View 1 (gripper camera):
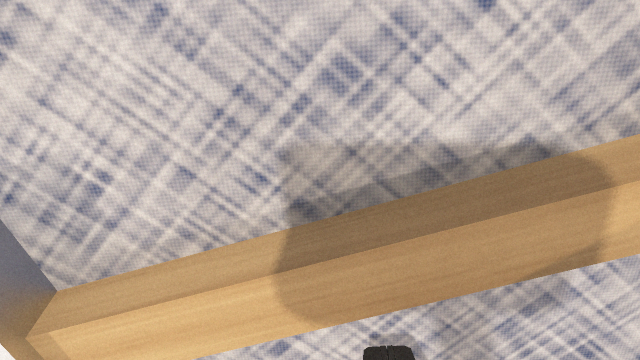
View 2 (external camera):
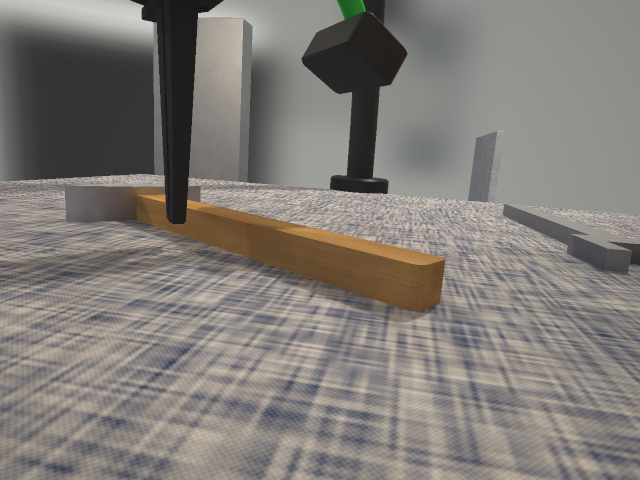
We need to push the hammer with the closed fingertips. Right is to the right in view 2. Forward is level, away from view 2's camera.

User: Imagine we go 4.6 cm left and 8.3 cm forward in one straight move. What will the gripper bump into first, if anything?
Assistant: The hammer
